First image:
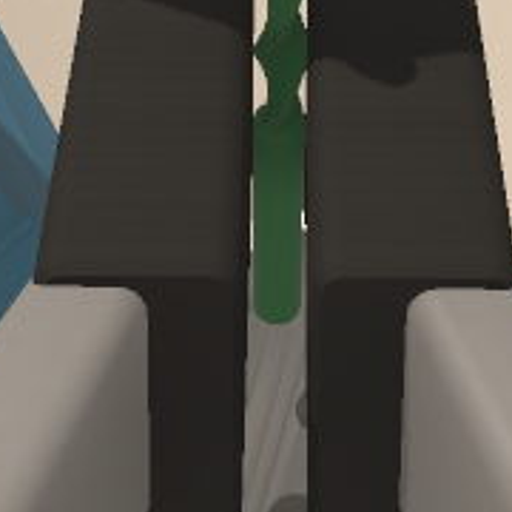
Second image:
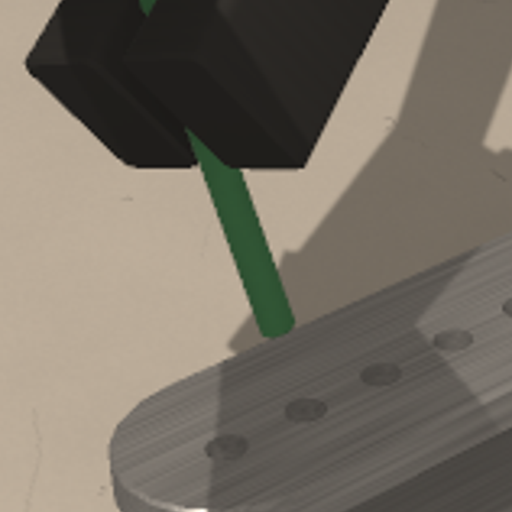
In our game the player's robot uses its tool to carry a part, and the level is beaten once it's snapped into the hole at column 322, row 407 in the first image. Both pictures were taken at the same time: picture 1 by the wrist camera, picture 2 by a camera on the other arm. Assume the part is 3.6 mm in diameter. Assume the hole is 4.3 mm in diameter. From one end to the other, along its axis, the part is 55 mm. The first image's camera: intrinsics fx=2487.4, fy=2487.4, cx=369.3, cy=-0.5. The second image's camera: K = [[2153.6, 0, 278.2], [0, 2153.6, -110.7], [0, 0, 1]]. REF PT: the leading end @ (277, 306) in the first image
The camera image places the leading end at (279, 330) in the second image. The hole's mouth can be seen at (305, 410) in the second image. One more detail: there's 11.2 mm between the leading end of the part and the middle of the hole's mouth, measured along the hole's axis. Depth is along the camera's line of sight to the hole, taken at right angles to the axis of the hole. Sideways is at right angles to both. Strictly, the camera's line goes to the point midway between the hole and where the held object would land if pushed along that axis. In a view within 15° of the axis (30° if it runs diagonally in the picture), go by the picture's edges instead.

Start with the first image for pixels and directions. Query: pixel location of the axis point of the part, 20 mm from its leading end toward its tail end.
(278, 157)

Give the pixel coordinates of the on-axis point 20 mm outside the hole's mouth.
(255, 291)

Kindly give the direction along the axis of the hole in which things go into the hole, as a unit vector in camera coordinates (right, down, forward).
[0.22, 0.55, 0.81]

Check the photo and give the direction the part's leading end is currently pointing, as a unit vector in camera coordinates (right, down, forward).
[-0.04, 0.61, 0.79]

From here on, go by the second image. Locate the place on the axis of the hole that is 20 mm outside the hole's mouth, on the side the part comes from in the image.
(287, 234)

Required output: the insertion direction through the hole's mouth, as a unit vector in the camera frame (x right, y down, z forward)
[0.09, 0.93, 0.35]

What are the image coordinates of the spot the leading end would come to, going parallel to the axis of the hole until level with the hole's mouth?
(289, 428)

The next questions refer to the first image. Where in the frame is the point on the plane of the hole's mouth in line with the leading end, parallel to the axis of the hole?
(313, 370)

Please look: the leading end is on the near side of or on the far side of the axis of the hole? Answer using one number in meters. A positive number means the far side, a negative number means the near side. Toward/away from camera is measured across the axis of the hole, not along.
0.0033

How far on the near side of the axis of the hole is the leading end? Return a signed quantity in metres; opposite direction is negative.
-0.0033

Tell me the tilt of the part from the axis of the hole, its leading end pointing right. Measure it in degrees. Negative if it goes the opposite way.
-15

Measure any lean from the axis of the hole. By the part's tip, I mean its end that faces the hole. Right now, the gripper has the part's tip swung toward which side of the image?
Left
